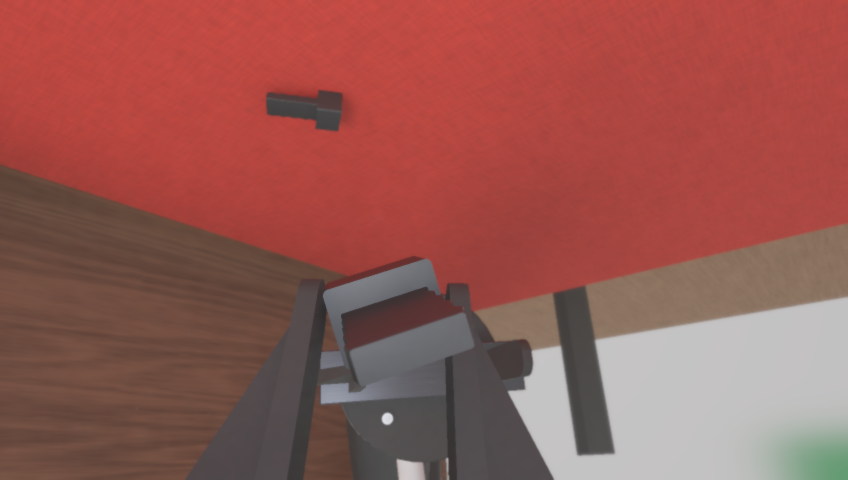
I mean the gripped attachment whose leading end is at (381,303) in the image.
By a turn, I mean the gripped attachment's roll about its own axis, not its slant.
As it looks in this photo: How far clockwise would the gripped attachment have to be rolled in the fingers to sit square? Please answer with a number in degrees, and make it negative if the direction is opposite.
19

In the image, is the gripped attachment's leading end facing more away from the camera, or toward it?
away

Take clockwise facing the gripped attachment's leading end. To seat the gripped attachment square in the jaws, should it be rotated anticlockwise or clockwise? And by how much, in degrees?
19° anticlockwise
